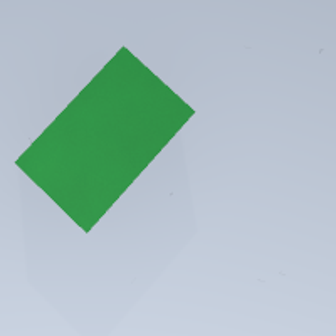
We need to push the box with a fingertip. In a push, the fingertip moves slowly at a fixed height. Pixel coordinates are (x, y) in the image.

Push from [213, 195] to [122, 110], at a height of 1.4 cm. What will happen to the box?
It slides, and turns counterclockwise by about 50° (seen from above).
